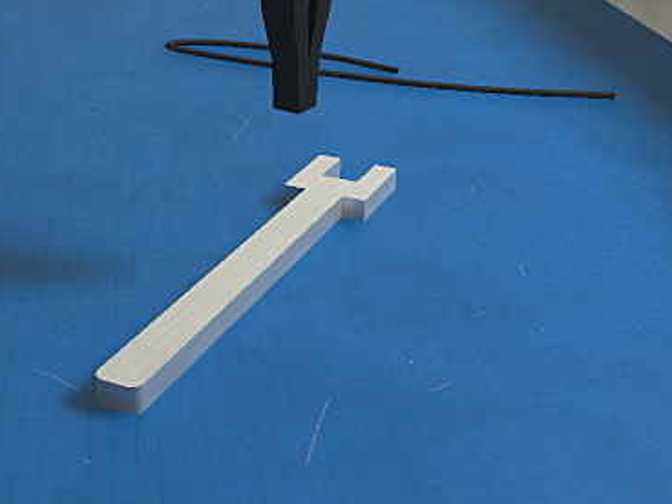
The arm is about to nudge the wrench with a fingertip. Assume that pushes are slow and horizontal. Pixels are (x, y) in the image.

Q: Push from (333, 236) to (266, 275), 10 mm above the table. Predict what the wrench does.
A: It slides along with almost no turn.
